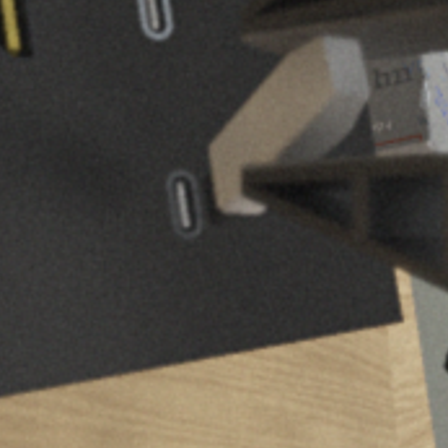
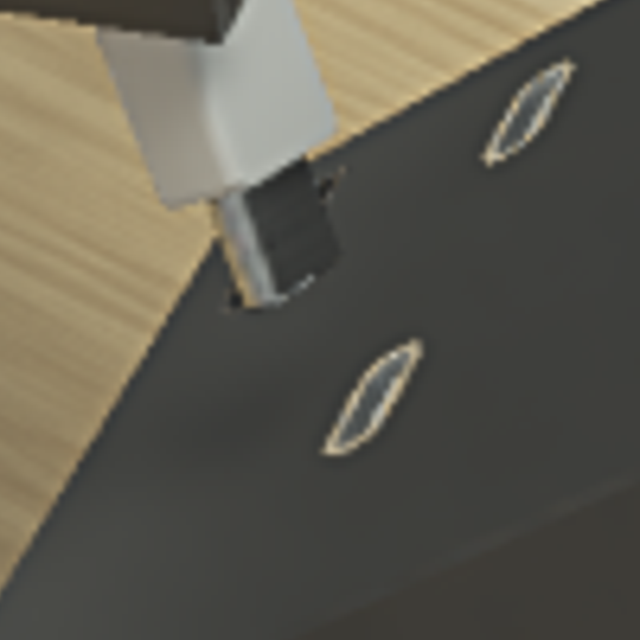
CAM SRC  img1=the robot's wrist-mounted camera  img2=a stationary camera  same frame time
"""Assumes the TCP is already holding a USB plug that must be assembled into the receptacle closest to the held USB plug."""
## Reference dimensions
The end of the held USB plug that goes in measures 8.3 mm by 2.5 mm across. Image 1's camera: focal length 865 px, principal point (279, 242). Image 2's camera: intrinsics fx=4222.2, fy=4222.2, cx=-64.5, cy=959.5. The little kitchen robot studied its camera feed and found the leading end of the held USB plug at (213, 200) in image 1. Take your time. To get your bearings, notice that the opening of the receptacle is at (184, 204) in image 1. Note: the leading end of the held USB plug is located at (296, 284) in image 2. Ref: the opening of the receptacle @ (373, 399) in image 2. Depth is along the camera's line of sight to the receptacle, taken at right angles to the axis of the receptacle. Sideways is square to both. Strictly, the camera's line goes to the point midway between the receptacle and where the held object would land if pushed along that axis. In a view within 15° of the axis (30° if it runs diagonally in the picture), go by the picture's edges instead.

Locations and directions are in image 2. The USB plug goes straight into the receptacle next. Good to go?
Not yet. Tilt the USB plug's back end 18 degrees to the left and 6 degrees nearer to the camera, pivoting on its tip. Roll it 7 degrees anticlockwise, as seen from its back end. Move the USB plug 0.7 mm to the left and 1.9 mm further from the camera. Then push it straight in.
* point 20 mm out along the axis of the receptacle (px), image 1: (224, 181)
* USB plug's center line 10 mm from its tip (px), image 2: (233, 122)
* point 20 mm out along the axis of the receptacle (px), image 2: (163, 141)
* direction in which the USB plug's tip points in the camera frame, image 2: [0.38, 0.88, 0.28]
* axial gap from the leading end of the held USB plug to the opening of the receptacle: 9.0 mm
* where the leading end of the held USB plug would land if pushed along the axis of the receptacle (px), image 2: (389, 399)
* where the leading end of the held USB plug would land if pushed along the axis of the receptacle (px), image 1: (196, 209)
